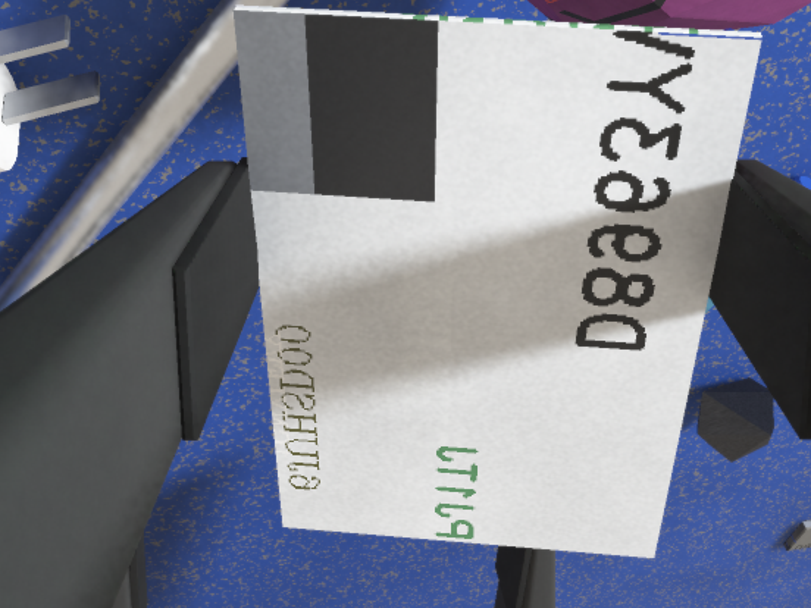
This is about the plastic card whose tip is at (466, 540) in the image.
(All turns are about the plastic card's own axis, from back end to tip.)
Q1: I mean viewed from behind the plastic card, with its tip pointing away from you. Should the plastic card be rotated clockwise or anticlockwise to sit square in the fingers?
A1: Anticlockwise
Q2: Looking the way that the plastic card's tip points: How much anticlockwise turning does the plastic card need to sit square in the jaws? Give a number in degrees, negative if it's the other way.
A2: 5
